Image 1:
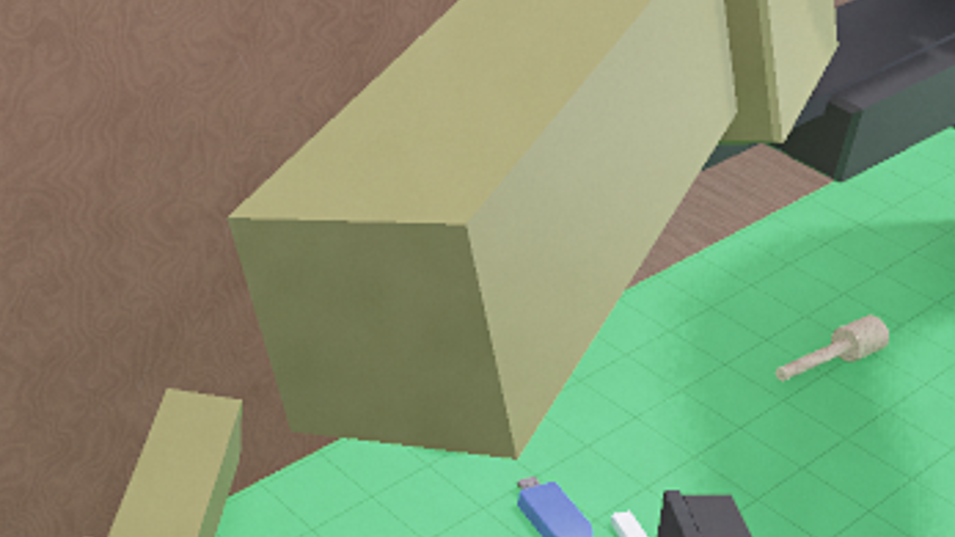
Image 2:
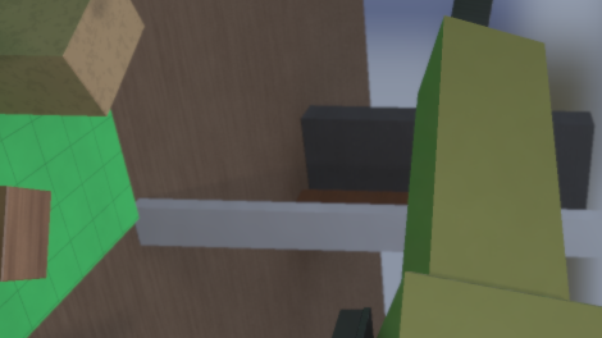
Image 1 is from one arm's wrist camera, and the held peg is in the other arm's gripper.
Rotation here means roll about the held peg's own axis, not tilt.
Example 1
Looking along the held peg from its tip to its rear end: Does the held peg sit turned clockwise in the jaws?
No

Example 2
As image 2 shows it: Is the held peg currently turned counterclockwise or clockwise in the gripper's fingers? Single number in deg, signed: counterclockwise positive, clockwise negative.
-18

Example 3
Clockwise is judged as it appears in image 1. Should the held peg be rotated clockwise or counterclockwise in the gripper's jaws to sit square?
Clockwise

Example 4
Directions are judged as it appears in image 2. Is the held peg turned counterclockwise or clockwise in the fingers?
Clockwise

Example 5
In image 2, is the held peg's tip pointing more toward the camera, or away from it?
Away
